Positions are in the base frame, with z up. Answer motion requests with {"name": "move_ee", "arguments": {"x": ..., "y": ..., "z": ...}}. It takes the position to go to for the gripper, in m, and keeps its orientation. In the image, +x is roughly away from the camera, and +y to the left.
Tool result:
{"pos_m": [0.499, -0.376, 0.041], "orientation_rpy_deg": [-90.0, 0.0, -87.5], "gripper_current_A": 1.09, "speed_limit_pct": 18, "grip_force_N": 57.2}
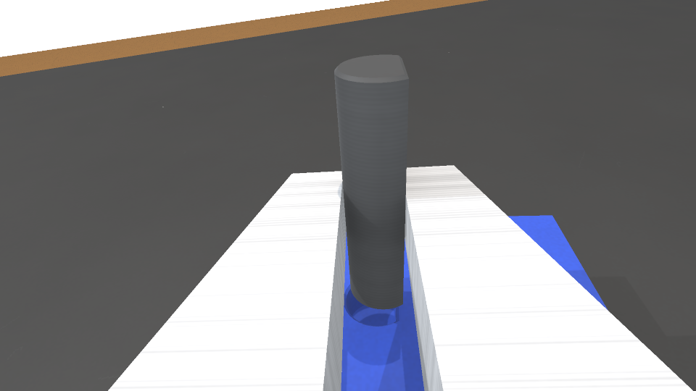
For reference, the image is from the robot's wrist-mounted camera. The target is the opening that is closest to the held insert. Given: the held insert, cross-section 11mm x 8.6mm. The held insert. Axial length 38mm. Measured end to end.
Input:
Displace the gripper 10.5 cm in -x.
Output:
{"name": "move_ee", "arguments": {"x": 0.394, "y": -0.376, "z": 0.041}}
